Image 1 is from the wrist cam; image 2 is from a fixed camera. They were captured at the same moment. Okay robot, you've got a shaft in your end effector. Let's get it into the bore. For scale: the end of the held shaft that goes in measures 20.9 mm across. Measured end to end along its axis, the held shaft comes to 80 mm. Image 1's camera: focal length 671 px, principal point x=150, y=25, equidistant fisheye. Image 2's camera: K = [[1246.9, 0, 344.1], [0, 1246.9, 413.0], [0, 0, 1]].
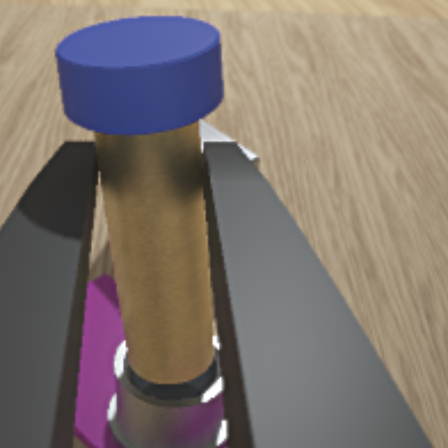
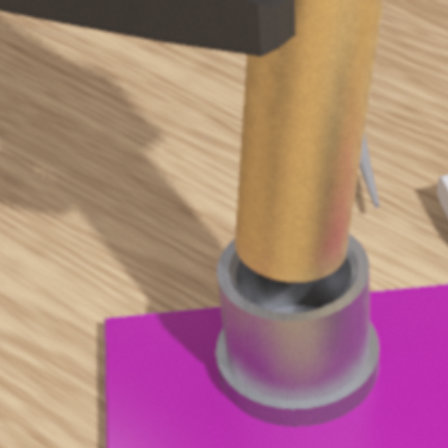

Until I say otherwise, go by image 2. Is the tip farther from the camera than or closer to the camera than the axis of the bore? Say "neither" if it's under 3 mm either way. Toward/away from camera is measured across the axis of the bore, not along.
neither
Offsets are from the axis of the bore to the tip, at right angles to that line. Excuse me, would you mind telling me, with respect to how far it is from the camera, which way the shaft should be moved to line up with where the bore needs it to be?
Nearer the camera
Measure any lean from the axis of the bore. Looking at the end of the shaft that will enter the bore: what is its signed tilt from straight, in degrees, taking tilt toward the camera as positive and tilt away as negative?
2.3°
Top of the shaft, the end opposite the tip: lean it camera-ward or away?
Camera-ward
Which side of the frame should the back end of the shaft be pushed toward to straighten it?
Left
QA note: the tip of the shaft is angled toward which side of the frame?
Left
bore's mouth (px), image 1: x=173, y=362
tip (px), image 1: x=171, y=353
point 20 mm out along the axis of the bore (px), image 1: x=176, y=307
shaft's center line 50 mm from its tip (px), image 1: x=152, y=178
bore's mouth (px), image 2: x=293, y=267
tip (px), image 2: x=290, y=244
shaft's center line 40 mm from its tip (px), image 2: x=311, y=53
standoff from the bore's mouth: 5 mm
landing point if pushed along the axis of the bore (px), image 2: x=291, y=263
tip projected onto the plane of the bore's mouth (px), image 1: x=170, y=365
